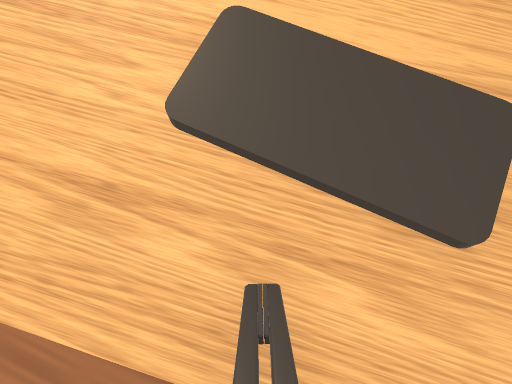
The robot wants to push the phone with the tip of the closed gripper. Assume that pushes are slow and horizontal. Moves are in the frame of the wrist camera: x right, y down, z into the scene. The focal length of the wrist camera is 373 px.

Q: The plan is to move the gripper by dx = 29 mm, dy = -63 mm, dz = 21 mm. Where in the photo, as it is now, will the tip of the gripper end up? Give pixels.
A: (327, 135)

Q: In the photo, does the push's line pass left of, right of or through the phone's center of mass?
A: Through it

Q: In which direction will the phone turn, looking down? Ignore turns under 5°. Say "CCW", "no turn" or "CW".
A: no turn

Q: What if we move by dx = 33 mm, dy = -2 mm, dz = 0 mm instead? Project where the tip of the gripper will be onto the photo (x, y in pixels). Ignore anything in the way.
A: (347, 281)

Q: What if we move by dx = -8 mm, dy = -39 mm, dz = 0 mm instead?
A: (242, 186)
